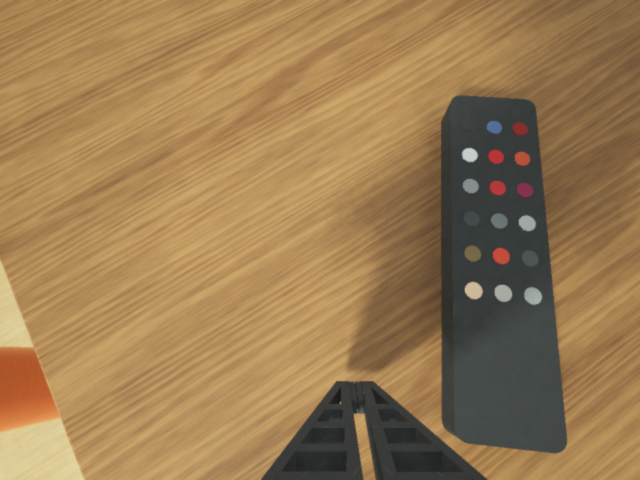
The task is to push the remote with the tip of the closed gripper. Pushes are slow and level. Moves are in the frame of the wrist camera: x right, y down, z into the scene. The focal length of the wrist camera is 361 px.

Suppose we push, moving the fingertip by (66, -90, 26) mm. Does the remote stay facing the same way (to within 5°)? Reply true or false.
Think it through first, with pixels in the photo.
The push goes from (354, 387) to (485, 177).
In the photo, it goes mostly up.
The center of mass is at (492, 252).
The push's line passes left of the center of mass.
Pushing up, left of the center of mass, turns it clockwise.
Answer: false

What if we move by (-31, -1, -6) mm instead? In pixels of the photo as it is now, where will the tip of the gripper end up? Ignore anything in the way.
(277, 391)

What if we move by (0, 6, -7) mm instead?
(356, 409)
